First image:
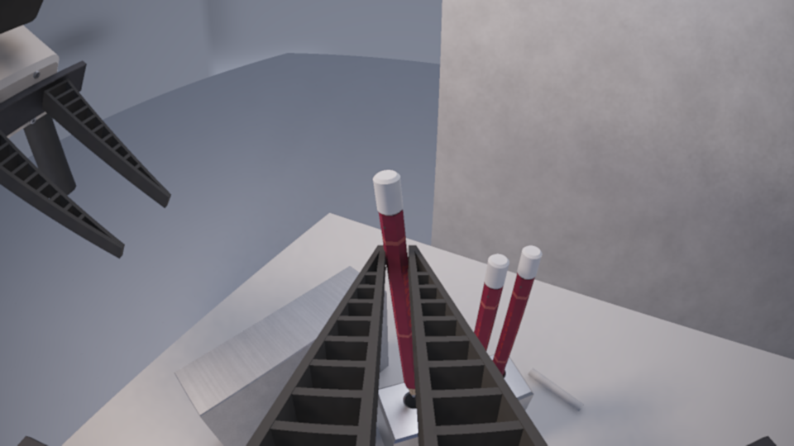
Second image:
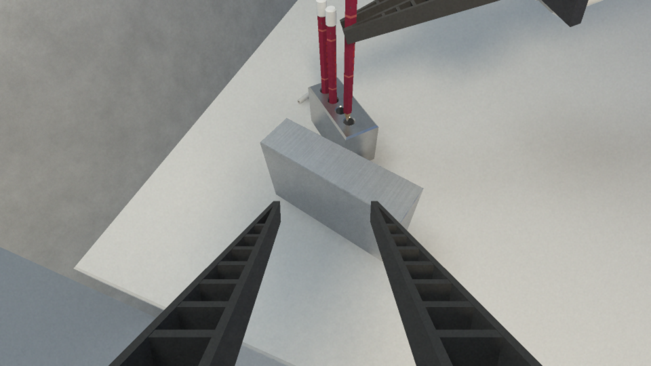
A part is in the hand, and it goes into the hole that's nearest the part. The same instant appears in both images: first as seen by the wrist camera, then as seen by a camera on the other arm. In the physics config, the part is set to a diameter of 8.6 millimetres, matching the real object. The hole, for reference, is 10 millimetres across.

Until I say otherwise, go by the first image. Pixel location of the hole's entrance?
[413, 399]
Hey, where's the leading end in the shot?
[413, 396]
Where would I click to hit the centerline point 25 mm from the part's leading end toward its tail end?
[410, 371]
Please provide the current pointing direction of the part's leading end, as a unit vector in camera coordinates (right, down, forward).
[0.09, 0.83, 0.55]
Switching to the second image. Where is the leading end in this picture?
[347, 121]
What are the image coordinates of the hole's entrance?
[349, 121]
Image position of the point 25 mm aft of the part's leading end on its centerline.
[347, 102]
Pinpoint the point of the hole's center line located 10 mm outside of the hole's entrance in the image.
[349, 113]
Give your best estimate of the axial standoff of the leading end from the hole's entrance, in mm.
0.2
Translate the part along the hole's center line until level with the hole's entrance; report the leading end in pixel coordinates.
[347, 121]
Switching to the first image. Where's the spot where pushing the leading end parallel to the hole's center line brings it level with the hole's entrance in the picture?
[413, 396]
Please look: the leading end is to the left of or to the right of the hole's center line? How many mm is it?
0.2 mm left
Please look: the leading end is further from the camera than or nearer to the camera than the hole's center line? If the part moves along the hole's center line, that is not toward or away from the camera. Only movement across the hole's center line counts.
Further
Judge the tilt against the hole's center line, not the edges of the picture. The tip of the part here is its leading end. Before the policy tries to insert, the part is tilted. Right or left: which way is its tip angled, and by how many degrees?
Right, 5 degrees
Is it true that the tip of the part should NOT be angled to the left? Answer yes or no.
no
